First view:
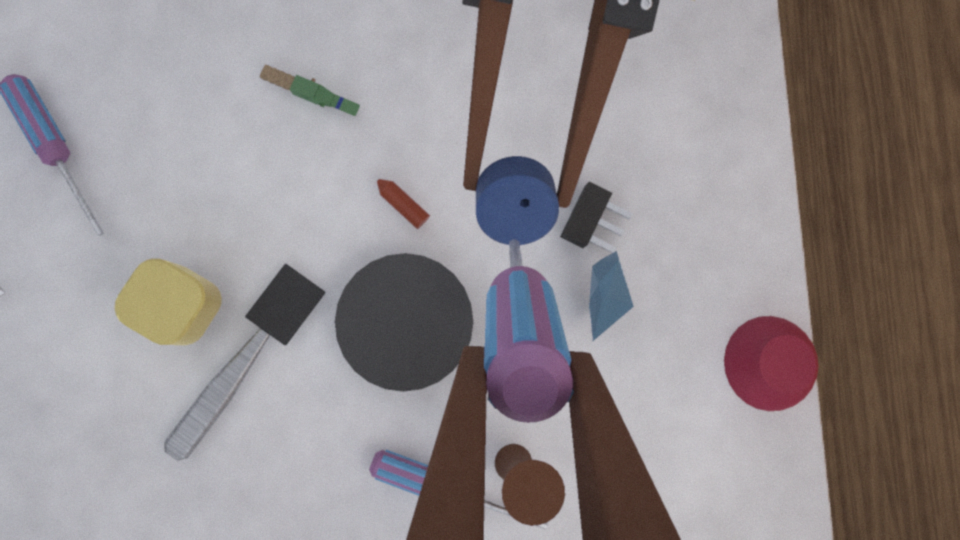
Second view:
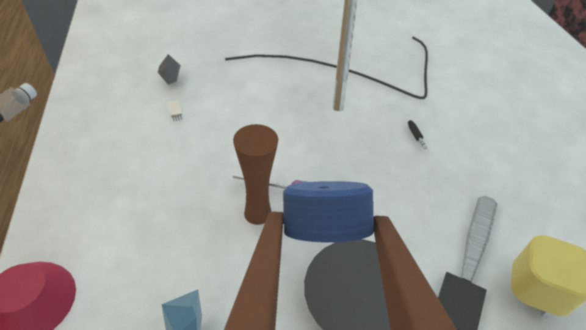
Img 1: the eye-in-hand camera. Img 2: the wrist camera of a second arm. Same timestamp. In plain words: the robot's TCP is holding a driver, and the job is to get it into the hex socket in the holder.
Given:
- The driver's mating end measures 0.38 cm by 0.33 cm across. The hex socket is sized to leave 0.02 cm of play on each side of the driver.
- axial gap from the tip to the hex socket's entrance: 25.5 mm
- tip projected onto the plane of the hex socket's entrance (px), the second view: (339, 186)
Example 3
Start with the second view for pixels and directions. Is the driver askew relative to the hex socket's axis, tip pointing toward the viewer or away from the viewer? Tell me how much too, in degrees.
away, 20°
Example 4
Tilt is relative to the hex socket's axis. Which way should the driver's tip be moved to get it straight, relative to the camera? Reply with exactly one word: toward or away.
toward
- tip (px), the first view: (514, 244)
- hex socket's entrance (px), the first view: (525, 203)
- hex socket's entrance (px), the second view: (323, 187)
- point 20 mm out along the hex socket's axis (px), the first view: (529, 234)
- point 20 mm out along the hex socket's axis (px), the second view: (322, 126)
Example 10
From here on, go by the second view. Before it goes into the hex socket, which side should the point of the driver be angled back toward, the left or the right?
It should be angled back toward the right.
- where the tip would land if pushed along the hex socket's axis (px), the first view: (510, 203)
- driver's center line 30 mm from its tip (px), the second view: (349, 13)
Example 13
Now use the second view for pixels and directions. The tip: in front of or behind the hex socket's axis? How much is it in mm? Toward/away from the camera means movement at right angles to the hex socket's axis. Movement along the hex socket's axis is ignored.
behind, 1.4 mm
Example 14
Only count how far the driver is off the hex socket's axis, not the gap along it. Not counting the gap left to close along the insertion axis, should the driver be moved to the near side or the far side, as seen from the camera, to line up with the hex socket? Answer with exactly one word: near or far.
near
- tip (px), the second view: (337, 109)
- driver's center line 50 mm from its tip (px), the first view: (519, 290)
